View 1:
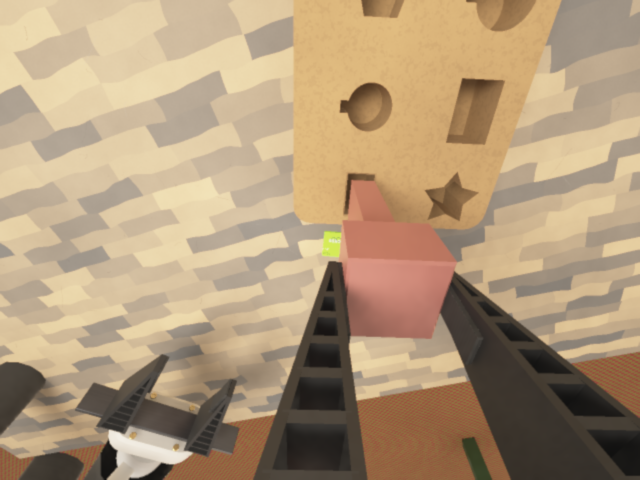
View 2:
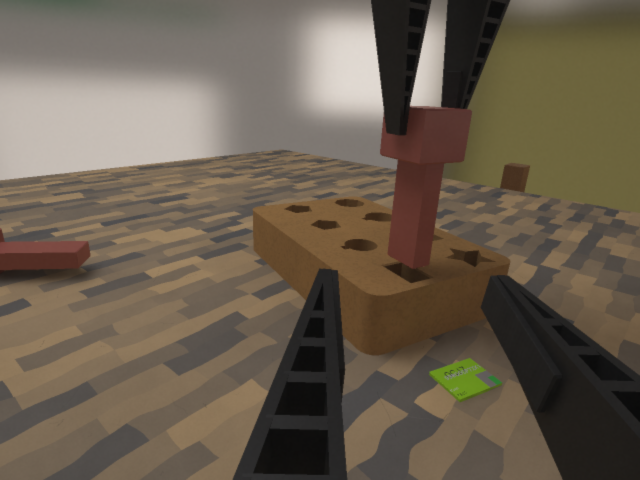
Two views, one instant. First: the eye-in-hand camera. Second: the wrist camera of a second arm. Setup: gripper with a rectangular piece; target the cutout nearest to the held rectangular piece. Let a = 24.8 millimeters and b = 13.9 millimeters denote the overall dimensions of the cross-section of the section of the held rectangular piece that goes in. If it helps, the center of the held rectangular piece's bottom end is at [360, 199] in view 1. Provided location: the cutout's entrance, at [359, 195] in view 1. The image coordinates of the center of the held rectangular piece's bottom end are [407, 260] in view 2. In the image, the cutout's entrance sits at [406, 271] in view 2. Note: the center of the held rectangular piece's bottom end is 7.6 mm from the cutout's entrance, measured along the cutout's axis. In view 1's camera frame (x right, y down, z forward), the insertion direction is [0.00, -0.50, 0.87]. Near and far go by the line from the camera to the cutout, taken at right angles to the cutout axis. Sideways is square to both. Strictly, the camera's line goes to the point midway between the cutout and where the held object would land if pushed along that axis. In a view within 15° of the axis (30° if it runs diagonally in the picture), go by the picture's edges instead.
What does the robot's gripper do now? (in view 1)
It's lined up and straight, so push it straight in.
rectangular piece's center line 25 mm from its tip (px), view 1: [366, 216]
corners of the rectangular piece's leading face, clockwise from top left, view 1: [352, 180], [373, 181], [368, 216], [348, 216]
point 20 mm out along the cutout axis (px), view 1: [363, 208]
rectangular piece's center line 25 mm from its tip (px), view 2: [412, 224]
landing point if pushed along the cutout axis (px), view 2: [406, 270]
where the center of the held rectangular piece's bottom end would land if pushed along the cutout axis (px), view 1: [359, 195]
